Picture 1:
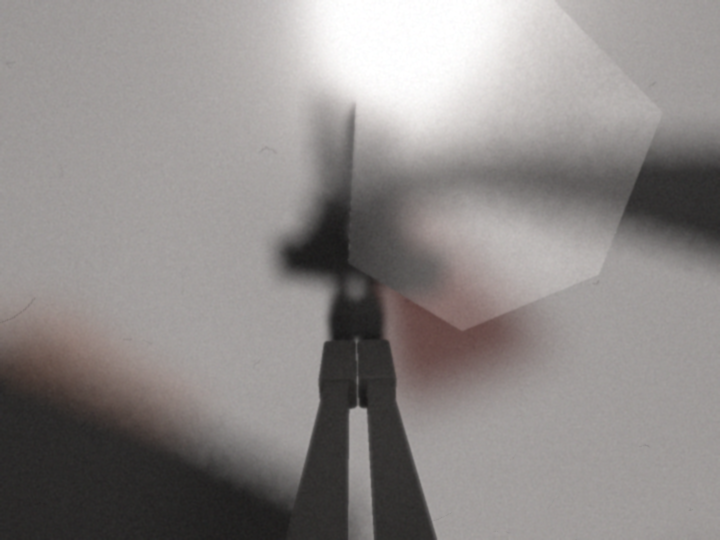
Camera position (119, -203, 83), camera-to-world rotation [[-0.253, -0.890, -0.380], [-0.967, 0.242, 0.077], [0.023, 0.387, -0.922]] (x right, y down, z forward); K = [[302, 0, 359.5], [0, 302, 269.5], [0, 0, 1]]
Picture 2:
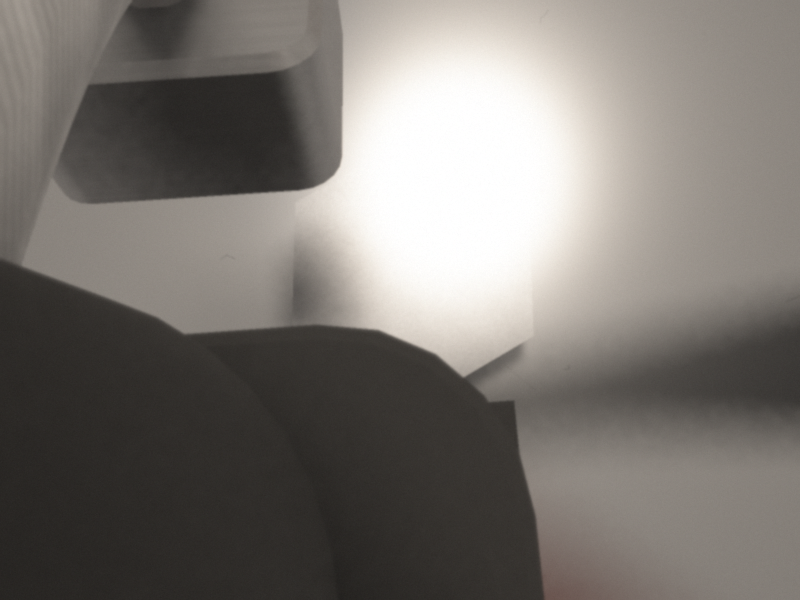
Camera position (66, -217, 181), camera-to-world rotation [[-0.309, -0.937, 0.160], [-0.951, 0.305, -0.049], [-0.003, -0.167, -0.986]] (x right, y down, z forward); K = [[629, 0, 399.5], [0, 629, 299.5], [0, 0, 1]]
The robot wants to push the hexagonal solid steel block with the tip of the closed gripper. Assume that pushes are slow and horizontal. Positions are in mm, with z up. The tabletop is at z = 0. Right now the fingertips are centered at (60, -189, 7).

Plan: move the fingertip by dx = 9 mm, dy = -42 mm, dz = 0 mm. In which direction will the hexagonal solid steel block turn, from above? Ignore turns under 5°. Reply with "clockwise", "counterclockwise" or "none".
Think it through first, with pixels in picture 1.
The push goes from (356, 354) to (489, 296).
In picture 1, it goes mostly right.
The center of mass is at (481, 190).
The push's line passes below the center of mass.
Pushing right, below the center of mass, turns it counterclockwise.
Answer: counterclockwise

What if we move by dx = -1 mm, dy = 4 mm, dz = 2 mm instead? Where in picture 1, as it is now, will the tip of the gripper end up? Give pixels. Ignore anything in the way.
(345, 364)

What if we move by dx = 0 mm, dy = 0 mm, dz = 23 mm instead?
(358, 416)
